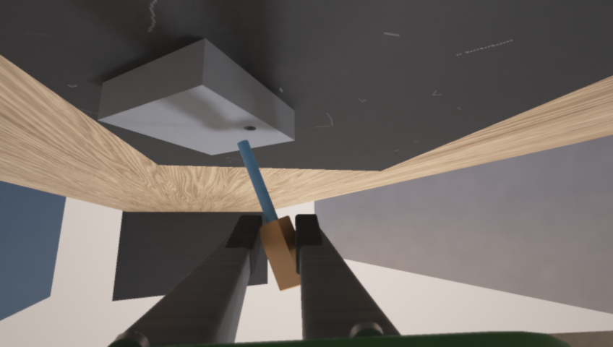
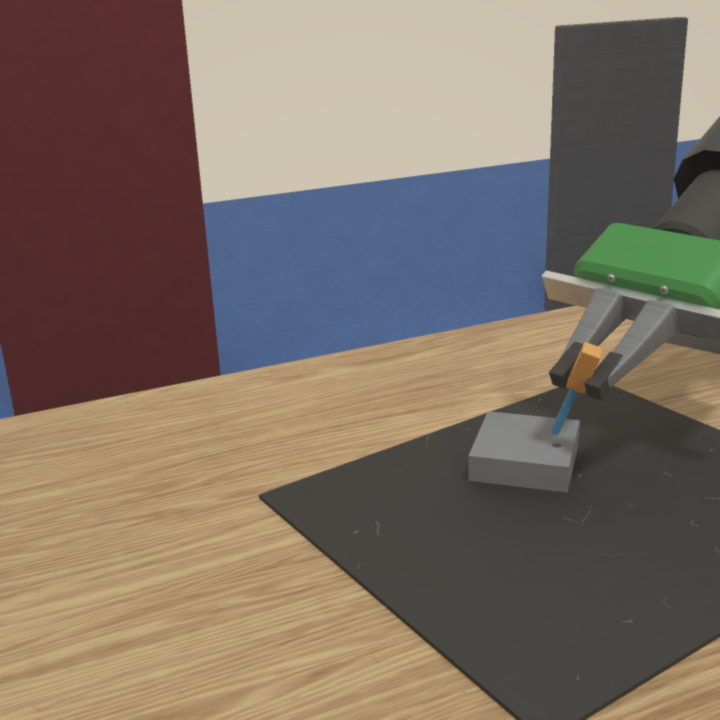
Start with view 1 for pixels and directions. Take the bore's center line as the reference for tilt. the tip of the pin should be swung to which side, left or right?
right
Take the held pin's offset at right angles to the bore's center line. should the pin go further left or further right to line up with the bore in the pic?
further right
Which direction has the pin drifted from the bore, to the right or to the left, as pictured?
It has drifted to the left.
